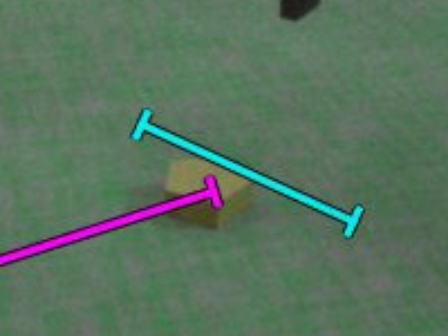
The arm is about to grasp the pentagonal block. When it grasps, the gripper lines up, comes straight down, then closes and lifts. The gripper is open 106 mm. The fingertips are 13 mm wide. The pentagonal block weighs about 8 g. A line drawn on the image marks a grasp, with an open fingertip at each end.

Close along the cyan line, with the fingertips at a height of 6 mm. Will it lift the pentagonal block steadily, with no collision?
No.
